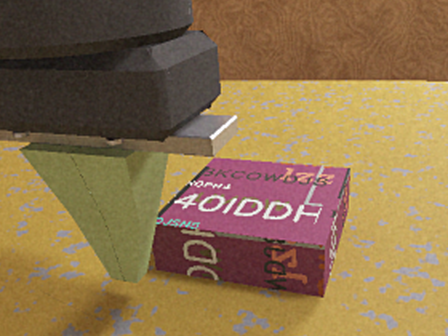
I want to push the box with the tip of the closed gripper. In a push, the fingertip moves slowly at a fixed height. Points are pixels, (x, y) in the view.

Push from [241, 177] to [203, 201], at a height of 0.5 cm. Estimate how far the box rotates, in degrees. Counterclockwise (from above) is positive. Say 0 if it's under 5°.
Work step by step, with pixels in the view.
In the view, it goes mostly left.
The center of mass is at [259, 215]. Projected to the push's height, it's at [260, 228].
The push's line passes above the center of mass.
Pushing left, above the center of mass, turns it counterclockwise.
Answer: 19
